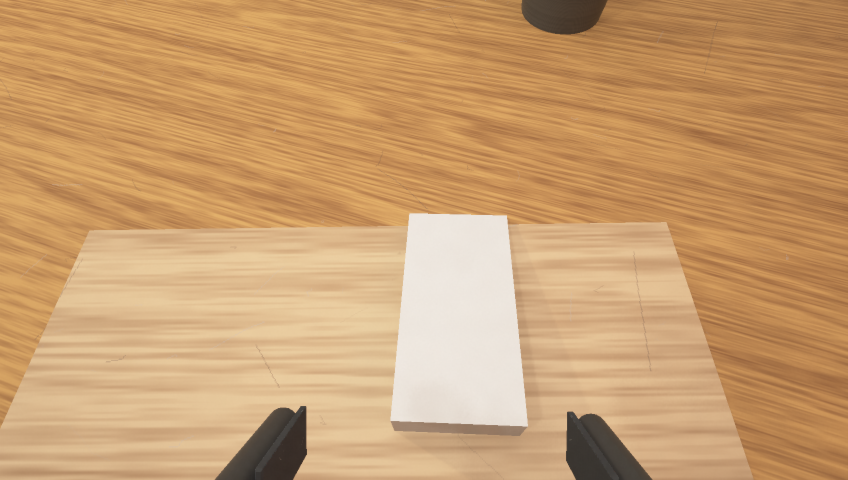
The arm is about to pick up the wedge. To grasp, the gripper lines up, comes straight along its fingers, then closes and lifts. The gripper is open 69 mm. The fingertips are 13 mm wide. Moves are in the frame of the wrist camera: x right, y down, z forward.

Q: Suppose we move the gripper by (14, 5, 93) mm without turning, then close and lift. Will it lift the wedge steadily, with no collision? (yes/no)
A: yes

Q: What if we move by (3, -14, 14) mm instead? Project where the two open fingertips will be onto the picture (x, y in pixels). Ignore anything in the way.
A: (328, 365) and (561, 369)

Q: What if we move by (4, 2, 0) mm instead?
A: (320, 436) and (579, 442)

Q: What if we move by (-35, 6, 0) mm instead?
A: (177, 453) and (434, 459)
